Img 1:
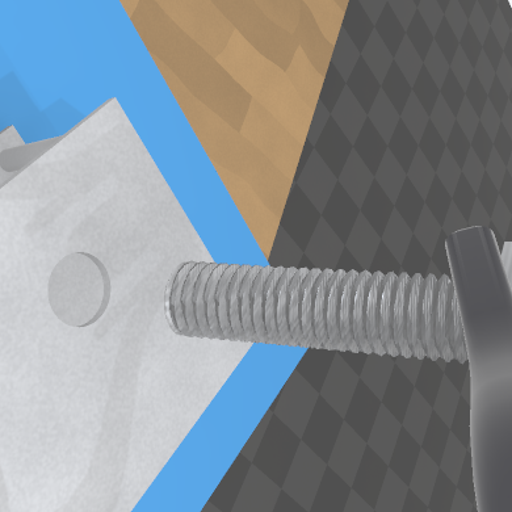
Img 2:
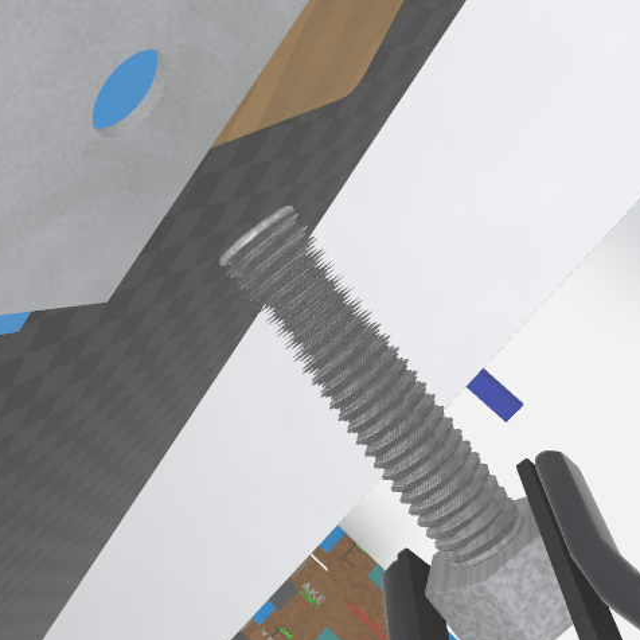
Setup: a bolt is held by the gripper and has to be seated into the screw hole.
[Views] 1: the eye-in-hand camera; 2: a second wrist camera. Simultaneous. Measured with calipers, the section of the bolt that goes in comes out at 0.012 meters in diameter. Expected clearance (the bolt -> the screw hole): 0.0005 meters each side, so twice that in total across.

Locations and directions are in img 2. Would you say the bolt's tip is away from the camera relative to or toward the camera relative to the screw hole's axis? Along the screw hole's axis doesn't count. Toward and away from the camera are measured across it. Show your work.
Img 2: tip at (254, 233), screw hole at (131, 95)
Img 1: tip at (183, 298), screw hole at (80, 289)
Let g be the gap along the axis, d the offset away from img 2's camera, and s the offset downward in img 2
s ≈ 2.5 mm
In img 2 it looks 21.5 mm out along the axis: 0.87 g + 0.5 d - 0.01 s = 21.5
In img 1 it looks 1.9 mm across the axis (down is positive): -0.42 d + 0.91 s = 1.9
Solving: g = 24.2 mm, d = 0.9 mm
=> away
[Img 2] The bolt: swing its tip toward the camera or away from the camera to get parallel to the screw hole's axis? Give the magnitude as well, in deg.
away, 12°
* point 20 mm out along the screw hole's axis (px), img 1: (156, 286)
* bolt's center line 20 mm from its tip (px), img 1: (299, 306)
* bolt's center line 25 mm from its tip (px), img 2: (373, 390)
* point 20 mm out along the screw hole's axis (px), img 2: (241, 194)
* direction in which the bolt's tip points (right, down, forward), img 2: [-0.61, -0.79, -0.08]
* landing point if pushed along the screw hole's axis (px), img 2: (121, 113)
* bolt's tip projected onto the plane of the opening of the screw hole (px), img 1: (89, 300)
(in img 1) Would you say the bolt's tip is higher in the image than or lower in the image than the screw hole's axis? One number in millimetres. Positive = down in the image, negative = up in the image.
1.9
